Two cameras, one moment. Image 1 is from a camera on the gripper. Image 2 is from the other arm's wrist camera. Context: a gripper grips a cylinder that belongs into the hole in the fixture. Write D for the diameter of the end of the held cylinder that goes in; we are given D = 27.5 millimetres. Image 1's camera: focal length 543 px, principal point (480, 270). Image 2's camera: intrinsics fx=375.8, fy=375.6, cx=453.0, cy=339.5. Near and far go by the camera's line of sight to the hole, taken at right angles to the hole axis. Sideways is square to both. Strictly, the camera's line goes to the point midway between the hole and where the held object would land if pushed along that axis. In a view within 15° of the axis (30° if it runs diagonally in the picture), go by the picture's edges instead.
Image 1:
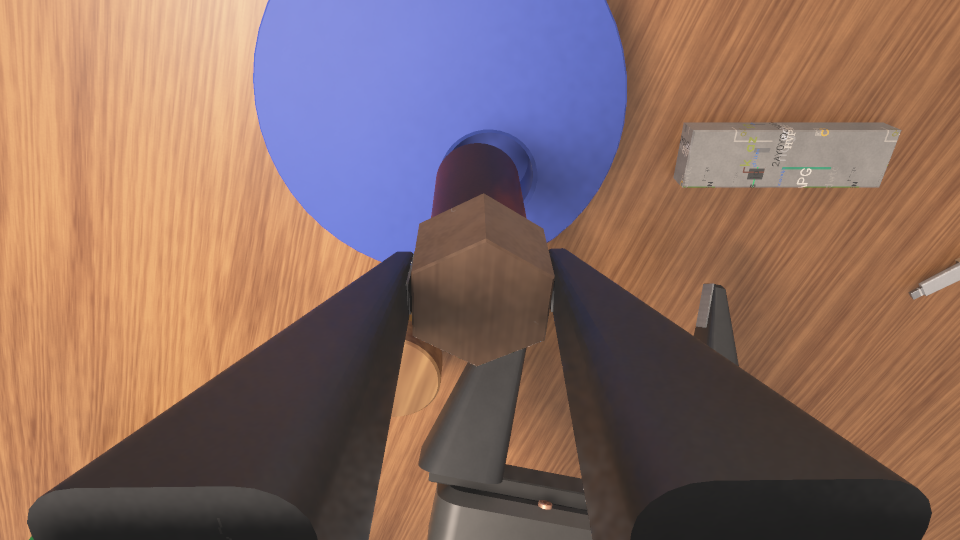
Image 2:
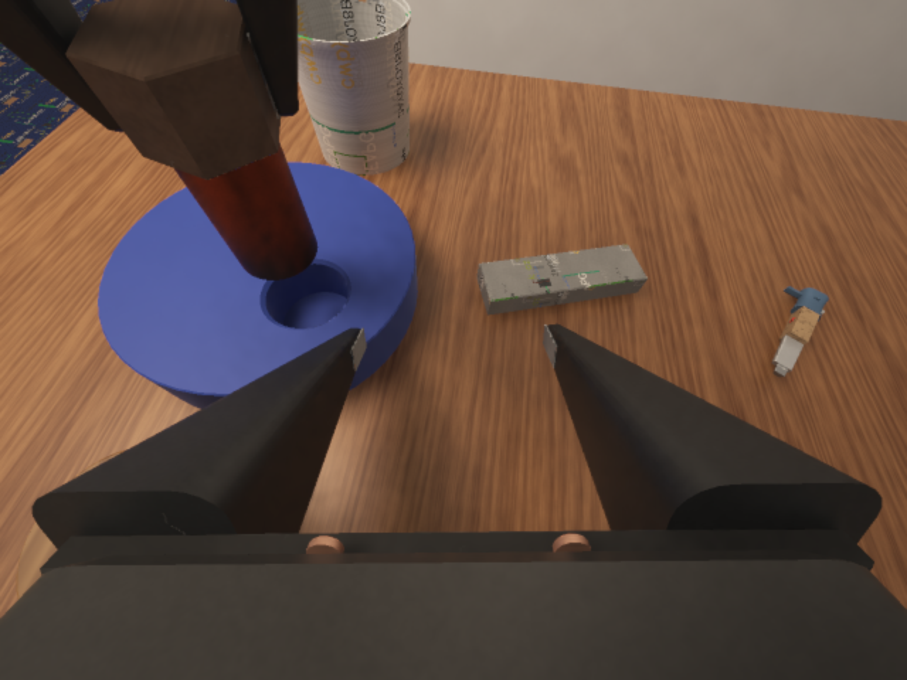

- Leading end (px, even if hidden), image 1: (477, 181)
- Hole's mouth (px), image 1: (488, 178)
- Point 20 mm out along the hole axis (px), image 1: (489, 199)
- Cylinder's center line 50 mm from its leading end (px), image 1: (479, 261)
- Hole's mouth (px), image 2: (306, 292)
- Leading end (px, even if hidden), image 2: (280, 252)
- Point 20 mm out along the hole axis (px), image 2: (289, 258)
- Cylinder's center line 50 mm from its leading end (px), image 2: (211, 121)
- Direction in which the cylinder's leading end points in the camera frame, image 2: [-0.07, 0.45, 0.89]
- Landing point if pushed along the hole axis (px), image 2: (296, 282)
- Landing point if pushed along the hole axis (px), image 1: (477, 163)
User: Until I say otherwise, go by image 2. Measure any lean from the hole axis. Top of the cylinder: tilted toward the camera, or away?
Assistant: Toward
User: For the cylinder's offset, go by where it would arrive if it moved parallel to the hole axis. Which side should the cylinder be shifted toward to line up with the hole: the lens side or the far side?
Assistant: the lens side
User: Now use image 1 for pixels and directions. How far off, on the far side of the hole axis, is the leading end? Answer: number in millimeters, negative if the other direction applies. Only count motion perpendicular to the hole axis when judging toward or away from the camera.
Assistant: -5.6
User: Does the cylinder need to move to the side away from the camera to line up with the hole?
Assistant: Yes
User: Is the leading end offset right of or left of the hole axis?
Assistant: Left
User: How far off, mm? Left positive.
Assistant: 3.8 mm
